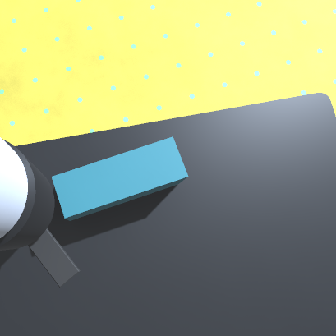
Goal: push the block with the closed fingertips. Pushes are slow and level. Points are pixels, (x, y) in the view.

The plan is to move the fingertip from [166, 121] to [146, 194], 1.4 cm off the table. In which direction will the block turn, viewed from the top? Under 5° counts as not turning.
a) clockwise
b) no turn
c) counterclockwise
a

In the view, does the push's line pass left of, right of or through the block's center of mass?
Right of it

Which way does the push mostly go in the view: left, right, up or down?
down
